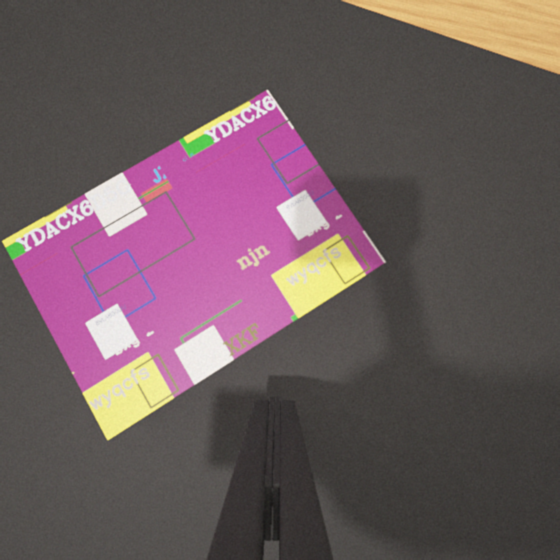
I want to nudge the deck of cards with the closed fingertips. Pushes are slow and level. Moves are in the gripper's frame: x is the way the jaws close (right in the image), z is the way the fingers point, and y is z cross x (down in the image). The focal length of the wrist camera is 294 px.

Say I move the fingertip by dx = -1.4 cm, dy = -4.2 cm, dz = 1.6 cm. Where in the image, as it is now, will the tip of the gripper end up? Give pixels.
(234, 280)

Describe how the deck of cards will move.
It slides, and turns counterclockwise by about 10° (seen from above).
